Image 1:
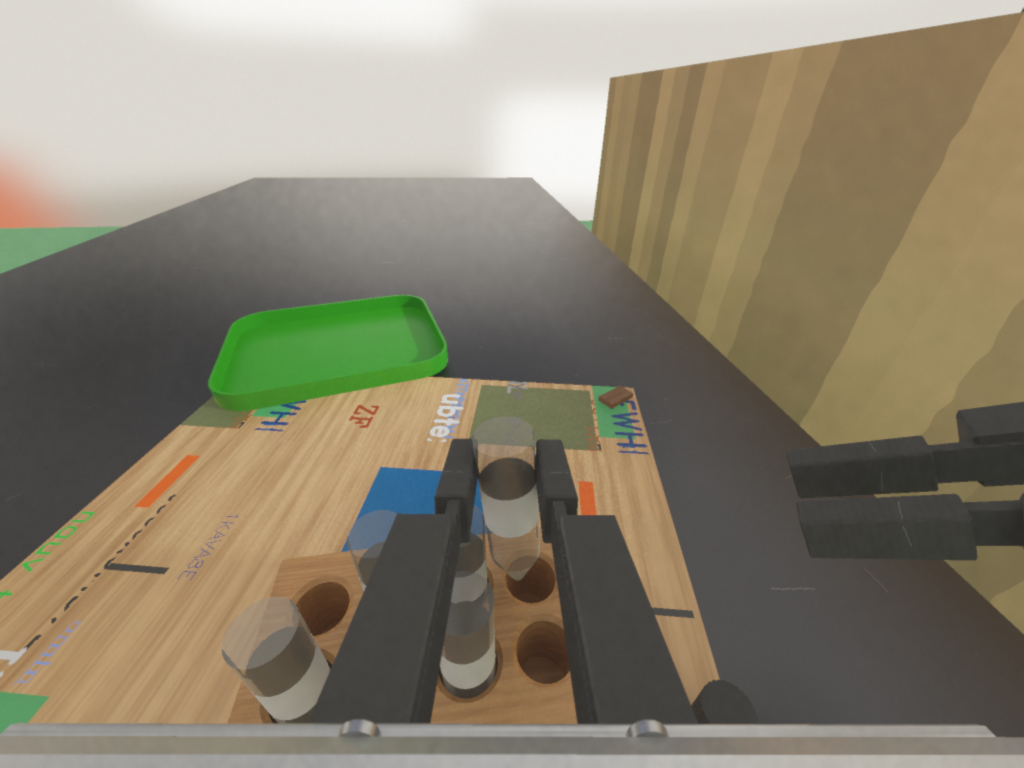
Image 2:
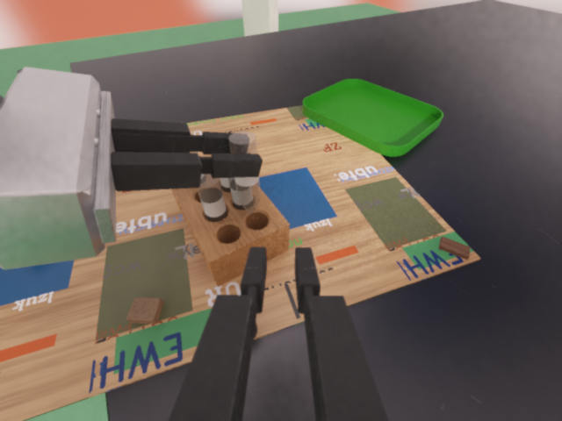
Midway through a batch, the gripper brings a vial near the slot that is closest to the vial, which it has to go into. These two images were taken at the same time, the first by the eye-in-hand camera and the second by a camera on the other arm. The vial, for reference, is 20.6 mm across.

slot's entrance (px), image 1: [530, 575]
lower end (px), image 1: [517, 574]
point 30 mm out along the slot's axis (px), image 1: [533, 534]
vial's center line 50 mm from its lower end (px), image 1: [509, 494]
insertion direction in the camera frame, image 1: [-0.01, 0.82, 0.56]
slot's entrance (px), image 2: [256, 219]
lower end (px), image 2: [250, 212]
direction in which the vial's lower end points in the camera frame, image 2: [0.00, 0.72, 0.69]
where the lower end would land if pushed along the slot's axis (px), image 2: [251, 216]
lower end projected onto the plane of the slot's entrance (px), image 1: [517, 582]
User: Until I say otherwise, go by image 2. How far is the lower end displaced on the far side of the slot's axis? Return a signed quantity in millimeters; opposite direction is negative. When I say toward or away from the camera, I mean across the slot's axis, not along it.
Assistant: 5.0
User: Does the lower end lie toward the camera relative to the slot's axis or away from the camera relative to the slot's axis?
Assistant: away
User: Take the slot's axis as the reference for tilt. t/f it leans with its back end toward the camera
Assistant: false
